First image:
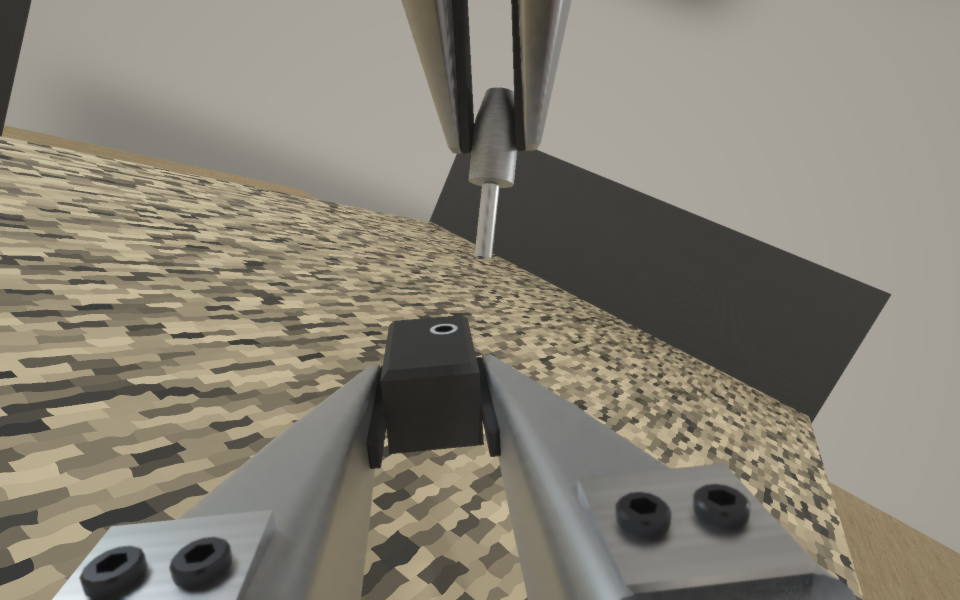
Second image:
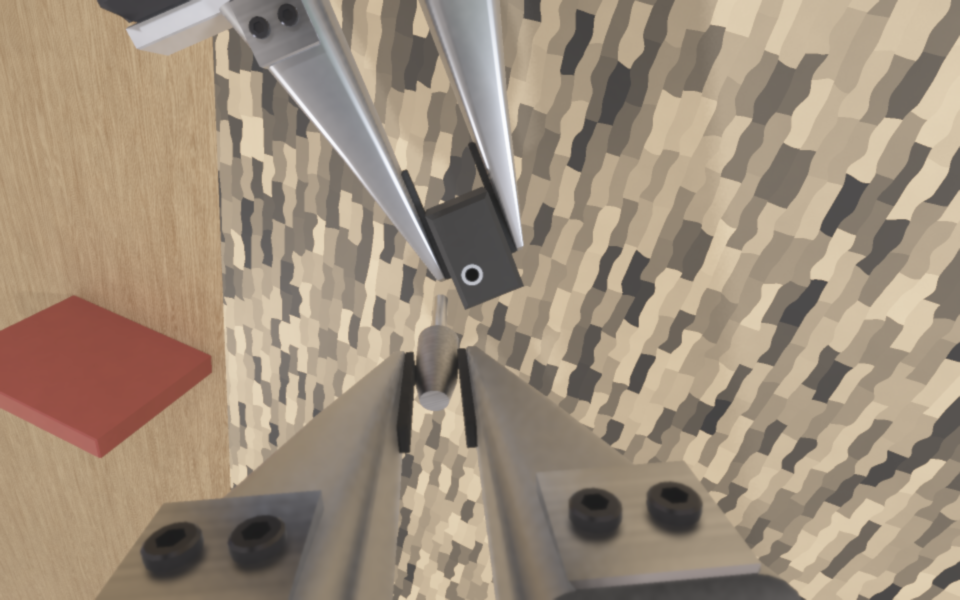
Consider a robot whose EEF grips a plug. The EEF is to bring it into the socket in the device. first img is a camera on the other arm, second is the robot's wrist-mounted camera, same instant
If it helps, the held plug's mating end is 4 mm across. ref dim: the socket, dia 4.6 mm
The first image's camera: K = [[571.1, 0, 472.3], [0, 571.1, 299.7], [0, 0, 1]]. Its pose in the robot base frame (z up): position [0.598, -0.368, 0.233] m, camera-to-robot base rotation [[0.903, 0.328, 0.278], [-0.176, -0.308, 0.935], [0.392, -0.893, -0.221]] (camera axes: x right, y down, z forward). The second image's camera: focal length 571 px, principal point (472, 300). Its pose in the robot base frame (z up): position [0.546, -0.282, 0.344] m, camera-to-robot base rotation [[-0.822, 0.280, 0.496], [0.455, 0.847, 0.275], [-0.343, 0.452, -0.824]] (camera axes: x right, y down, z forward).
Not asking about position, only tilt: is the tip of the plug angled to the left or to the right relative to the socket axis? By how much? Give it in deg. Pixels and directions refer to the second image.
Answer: 3.3° right
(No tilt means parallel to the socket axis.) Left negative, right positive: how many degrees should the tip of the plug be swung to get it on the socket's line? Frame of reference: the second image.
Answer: -3.3°
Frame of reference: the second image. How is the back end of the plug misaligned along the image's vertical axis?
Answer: Tilted down
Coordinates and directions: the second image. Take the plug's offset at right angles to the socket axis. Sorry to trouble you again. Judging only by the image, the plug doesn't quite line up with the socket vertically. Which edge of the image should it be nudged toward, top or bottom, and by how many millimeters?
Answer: Top, 3 mm
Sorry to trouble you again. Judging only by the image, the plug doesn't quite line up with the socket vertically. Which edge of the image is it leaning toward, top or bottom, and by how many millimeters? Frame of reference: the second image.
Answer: Bottom, 3 mm
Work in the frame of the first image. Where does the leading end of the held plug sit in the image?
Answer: (482, 259)
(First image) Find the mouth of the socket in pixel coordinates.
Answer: (443, 329)
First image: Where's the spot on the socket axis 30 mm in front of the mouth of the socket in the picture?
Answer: (433, 205)
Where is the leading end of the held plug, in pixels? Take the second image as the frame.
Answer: (441, 298)
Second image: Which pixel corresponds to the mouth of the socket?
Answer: (472, 274)
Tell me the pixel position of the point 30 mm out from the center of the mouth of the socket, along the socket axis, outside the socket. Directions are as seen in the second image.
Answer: (479, 301)
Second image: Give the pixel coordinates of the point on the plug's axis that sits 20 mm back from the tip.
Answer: (438, 345)
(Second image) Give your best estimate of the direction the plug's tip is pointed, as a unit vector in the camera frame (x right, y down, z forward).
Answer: [0.00, -0.61, 0.79]
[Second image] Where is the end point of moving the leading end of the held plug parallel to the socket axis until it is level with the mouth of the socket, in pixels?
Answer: (440, 284)
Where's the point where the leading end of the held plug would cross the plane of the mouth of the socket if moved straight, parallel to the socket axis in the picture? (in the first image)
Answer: (486, 327)
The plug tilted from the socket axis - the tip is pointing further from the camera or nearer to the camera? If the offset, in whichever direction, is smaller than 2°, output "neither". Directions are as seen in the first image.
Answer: nearer
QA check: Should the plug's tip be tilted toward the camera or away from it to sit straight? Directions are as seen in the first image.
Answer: The tip should be tilted 19.3° away from the camera.
